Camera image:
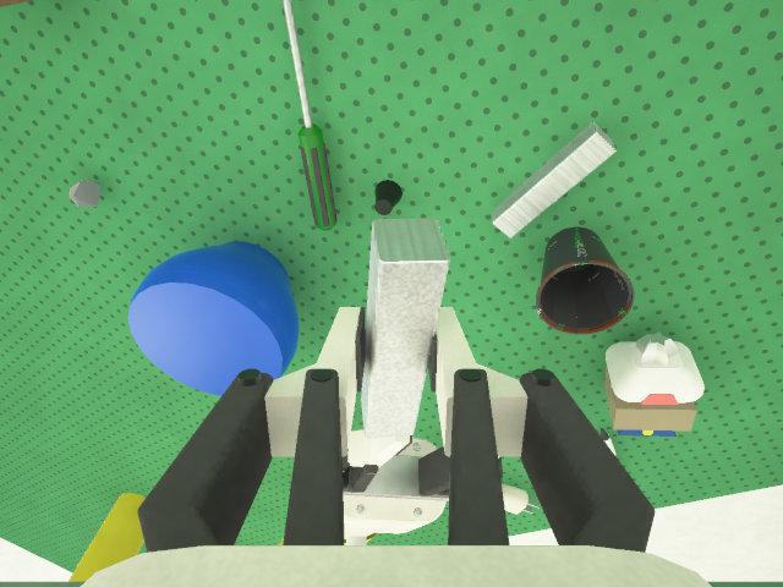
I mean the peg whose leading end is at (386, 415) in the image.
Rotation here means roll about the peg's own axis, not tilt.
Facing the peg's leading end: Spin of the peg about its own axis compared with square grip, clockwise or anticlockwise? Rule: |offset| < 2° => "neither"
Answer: clockwise

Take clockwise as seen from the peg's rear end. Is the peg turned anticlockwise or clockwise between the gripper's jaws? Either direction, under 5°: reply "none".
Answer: anticlockwise

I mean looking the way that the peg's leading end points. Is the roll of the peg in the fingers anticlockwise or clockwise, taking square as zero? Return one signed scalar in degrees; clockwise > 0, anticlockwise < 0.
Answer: -8

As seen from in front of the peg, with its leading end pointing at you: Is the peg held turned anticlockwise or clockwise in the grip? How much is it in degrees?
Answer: clockwise, 8°

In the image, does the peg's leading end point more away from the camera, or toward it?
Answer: away
